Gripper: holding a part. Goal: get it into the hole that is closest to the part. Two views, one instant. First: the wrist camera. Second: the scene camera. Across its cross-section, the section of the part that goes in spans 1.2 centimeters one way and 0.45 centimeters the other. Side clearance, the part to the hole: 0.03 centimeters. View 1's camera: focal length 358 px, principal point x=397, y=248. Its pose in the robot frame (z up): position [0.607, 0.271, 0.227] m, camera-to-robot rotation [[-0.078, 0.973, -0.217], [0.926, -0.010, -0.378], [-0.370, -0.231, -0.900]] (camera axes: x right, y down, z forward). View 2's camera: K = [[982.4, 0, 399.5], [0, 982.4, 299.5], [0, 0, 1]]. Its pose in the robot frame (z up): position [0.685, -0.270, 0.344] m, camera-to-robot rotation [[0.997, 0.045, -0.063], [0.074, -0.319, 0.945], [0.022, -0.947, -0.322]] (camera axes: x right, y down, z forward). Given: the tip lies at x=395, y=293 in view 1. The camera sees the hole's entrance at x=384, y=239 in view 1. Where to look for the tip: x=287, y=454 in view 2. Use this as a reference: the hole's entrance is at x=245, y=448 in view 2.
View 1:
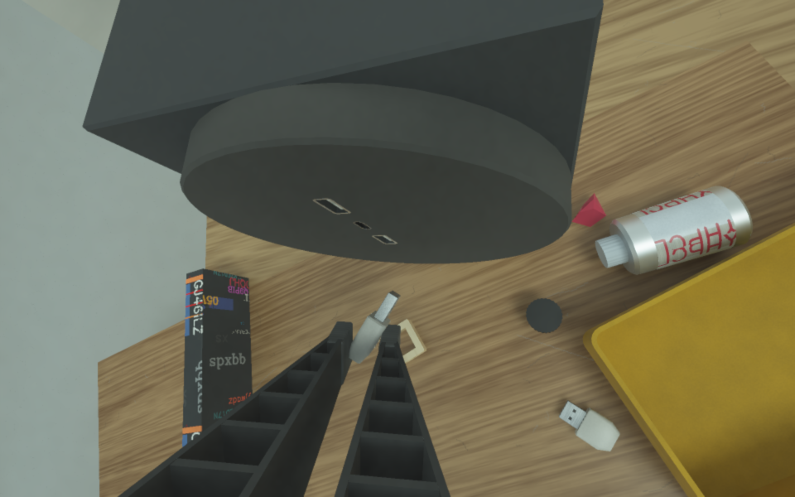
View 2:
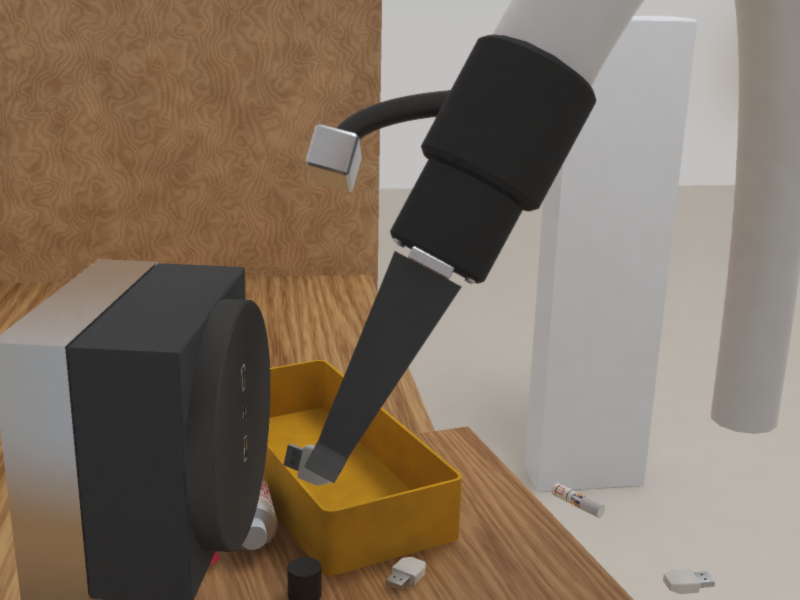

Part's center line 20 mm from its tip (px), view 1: x=370, y=334
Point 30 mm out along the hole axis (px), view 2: x=299, y=451
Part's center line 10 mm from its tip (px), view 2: x=301, y=460
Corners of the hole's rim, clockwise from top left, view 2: x=246, y=436, x=246, y=456, x=244, y=460, x=244, y=440
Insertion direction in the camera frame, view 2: [-1.00, -0.04, 0.06]
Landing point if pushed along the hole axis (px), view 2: x=247, y=452
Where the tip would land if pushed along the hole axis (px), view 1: x=399, y=242
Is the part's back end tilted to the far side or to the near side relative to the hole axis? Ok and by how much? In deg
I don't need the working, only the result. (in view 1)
Far side, 14°
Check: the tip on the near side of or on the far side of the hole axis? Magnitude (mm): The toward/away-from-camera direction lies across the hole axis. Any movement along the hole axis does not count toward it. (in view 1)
Far side, 3 mm
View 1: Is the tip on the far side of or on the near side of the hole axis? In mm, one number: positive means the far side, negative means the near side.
3
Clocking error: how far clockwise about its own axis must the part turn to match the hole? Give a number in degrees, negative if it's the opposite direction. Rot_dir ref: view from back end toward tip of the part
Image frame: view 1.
-19
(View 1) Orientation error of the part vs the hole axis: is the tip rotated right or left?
Right
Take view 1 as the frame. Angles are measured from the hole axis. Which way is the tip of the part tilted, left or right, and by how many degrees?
Right, 26 degrees
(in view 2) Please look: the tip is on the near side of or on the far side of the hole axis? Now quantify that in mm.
Far side, 6 mm
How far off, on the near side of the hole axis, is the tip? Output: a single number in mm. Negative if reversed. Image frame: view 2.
-6
